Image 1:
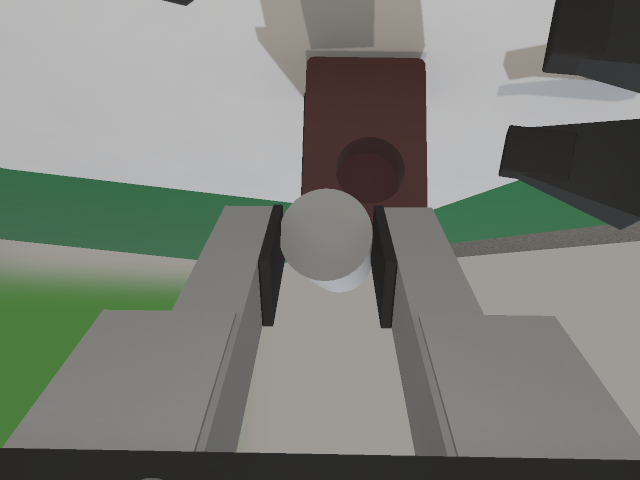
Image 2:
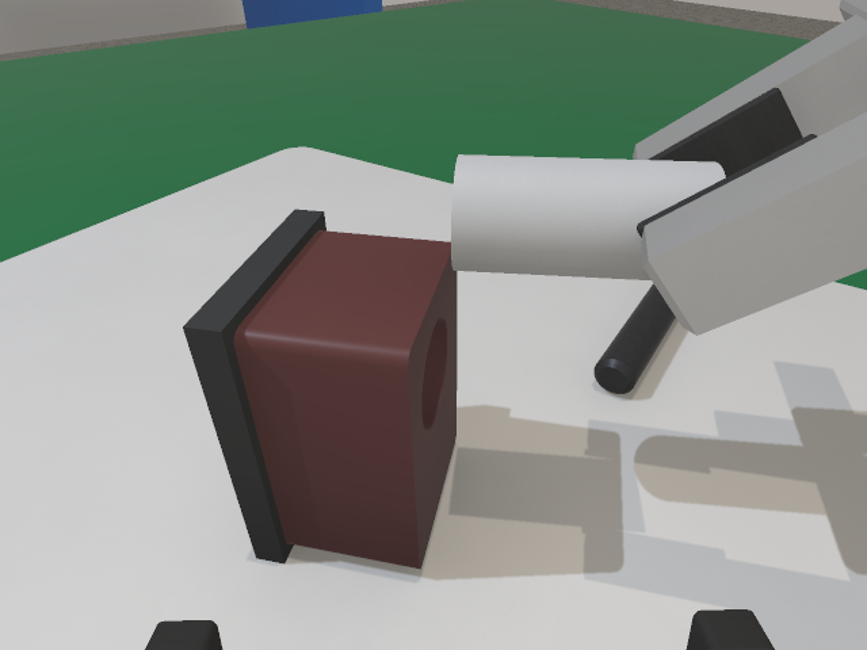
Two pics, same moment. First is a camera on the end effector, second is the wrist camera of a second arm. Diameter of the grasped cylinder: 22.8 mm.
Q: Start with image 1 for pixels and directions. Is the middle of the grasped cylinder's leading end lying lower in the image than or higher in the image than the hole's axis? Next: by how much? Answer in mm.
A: lower, 33.0 mm
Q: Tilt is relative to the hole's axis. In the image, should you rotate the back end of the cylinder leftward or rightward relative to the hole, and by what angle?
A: Rightward, 5°
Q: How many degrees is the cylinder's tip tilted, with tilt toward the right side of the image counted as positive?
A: 5°
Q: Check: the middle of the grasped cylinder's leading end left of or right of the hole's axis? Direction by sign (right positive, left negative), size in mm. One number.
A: -11.7
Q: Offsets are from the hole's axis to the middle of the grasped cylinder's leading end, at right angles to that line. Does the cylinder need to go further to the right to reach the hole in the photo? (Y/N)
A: Y
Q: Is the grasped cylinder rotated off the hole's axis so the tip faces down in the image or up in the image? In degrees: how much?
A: 0°
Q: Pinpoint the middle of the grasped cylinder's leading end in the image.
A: x=338, y=259
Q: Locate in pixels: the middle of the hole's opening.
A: x=370, y=169
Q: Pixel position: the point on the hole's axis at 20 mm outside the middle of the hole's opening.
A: x=376, y=149
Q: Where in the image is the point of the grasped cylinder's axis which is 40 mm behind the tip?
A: x=328, y=239
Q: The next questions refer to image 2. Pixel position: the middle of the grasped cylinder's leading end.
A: x=456, y=213
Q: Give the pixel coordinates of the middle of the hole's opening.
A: x=435, y=373
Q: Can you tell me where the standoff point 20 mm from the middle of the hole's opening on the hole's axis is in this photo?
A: x=527, y=385
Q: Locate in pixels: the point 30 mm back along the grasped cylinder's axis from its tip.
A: x=610, y=219
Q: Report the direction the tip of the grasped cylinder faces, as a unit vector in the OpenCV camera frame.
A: [-0.99, -0.06, 0.11]
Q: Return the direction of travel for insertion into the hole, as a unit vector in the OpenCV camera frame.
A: [-0.98, -0.11, 0.19]
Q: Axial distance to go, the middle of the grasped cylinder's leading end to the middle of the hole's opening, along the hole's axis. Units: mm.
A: 2.6 mm
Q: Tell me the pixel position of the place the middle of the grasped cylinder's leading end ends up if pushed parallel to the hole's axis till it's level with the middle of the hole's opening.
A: x=444, y=212
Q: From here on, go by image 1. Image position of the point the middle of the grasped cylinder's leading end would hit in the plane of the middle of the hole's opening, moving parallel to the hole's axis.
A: x=338, y=260
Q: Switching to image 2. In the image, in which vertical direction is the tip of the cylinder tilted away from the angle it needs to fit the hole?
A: Down
